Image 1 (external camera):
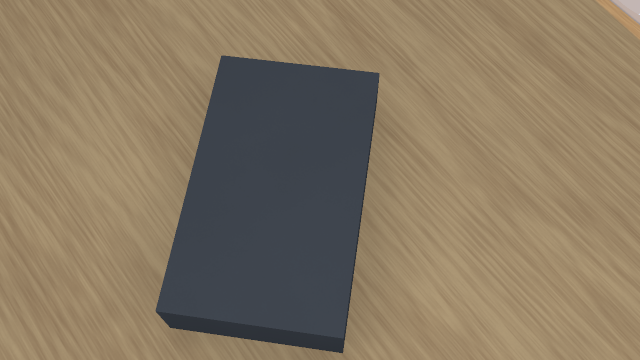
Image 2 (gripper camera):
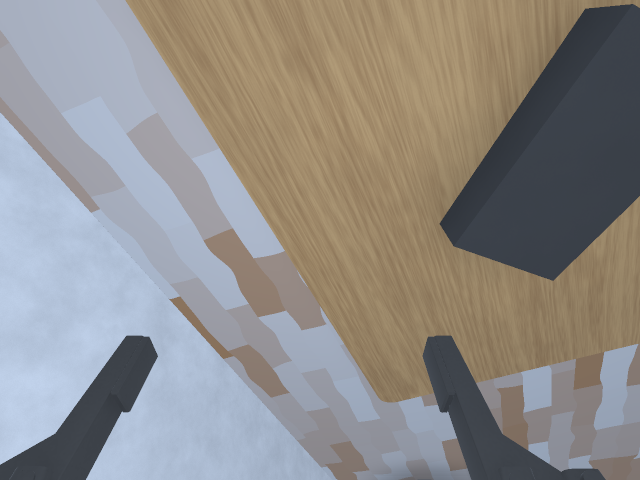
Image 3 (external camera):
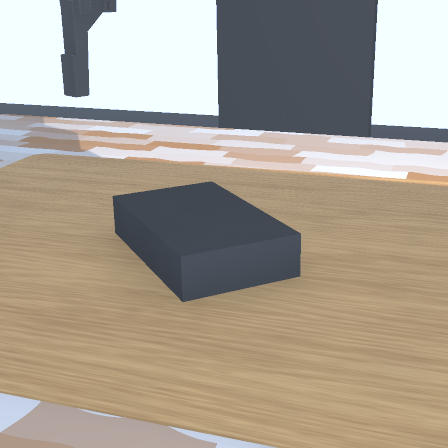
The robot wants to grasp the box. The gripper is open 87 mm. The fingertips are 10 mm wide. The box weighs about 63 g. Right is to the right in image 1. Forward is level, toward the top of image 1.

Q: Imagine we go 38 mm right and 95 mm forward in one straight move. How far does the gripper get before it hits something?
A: All the way
